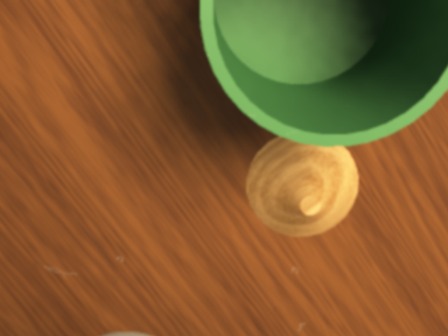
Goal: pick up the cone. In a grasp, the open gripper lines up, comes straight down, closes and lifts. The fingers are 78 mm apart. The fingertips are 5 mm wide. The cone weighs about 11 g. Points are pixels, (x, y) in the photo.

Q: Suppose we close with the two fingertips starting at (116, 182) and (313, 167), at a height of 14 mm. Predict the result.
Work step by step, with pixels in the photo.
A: Way in: a finger hits the cone at (315, 175).
Answer: A finger hits the cone on the way in.
